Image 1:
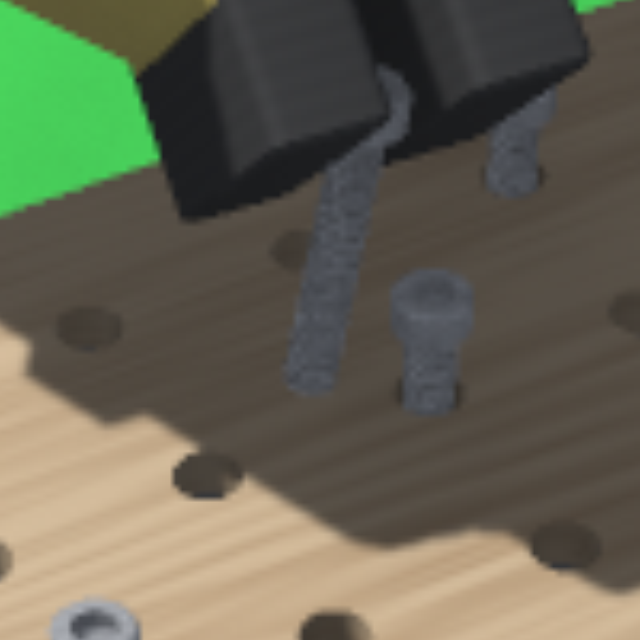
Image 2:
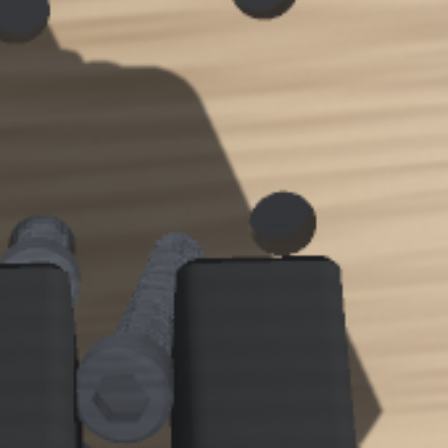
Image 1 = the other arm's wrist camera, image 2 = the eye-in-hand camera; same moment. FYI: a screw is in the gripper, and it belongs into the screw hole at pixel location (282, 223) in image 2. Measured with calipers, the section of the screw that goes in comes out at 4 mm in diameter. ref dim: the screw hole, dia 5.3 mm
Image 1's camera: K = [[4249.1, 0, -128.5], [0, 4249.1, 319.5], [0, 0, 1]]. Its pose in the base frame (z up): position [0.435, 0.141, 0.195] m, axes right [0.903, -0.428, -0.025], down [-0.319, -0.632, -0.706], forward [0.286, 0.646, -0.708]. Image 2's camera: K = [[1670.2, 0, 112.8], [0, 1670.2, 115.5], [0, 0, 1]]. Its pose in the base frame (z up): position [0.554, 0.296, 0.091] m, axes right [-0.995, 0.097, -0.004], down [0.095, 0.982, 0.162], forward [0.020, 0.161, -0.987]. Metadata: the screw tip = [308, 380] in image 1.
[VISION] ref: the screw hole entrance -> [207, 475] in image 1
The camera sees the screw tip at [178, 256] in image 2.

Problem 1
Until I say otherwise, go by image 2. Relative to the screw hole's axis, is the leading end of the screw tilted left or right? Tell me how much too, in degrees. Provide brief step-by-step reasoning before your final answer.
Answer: Leading end at [178, 256]
20 mm back along its center line: [137, 358]
If it were straight, that would be at [191, 357]
The difference has a component of 53.4 px left
At about 15.64 px/mm, that's 53.4 / 15.64 = 3.4 mm
Its rear end leans asin(3.4 / 20) = 10° that way, so its leading end points right
Final answer: 10 deg right
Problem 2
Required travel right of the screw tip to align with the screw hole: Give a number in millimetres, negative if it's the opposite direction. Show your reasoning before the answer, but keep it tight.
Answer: Leading end at [178, 256], screw hole at [282, 223]
Gap along the axis ≈ 6.0 mm
Pushed straight in, it lands at [175, 231]
Its miss has a component of 106.3 px left
Scale that way ≈ 12.7 px/mm
Offset = 106.3 / 12.7 = 8.4 mm
Final answer: 8.4
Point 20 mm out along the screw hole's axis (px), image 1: [205, 271]
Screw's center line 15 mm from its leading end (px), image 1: [342, 216]
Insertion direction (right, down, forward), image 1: [0.06, 0.75, 0.65]
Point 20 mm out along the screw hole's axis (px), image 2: [313, 314]
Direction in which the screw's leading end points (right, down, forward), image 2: [0.17, -0.25, 0.95]
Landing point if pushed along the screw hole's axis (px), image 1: [308, 440]
